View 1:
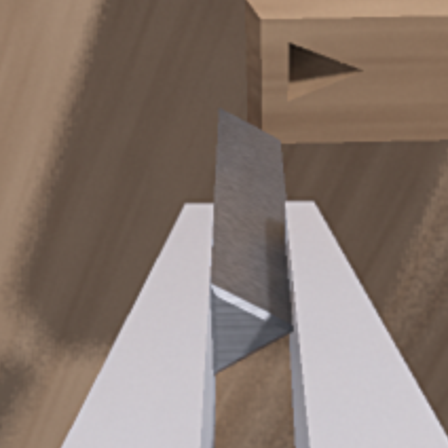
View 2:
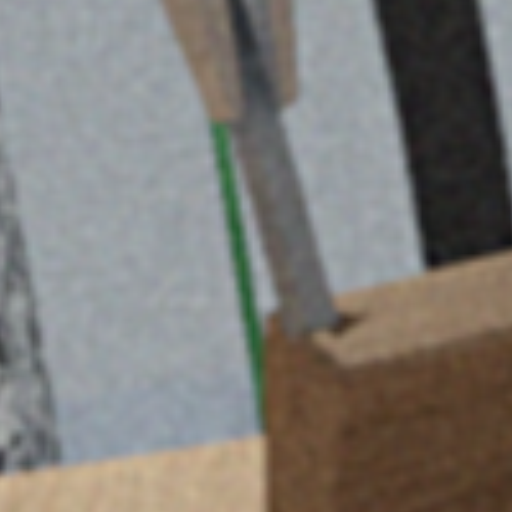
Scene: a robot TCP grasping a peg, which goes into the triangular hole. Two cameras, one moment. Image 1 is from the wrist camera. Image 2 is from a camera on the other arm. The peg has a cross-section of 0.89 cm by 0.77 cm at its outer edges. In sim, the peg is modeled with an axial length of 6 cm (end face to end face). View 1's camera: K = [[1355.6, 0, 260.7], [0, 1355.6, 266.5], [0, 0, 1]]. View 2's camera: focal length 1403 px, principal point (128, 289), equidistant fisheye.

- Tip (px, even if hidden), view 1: (240, 139)
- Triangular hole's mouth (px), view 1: (313, 71)
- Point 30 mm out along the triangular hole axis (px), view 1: (325, 273)
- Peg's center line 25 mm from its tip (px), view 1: (240, 203)
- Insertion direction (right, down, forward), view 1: [-0.02, -0.83, 0.55]
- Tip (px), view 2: (312, 333)
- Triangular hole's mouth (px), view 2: (338, 321)
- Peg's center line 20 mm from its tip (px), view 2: (279, 211)
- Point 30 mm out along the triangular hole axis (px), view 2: (340, 151)
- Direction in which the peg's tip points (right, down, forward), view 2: [0.25, 0.96, -0.13]
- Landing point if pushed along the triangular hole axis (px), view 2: (312, 355)
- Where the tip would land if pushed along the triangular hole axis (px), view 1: (239, 116)

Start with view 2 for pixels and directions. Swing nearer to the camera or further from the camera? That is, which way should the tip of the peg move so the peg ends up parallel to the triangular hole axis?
Further

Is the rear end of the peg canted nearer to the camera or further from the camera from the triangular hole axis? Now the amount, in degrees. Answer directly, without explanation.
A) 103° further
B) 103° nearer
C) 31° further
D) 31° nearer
C

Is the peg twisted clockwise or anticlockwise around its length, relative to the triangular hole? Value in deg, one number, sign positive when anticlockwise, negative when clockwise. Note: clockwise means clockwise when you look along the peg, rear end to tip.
0

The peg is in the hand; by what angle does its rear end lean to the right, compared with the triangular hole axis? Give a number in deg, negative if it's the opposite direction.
-16

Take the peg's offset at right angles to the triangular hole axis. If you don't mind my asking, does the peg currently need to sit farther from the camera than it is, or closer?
farther

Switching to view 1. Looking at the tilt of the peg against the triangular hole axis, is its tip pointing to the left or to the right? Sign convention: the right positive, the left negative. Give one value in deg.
-1
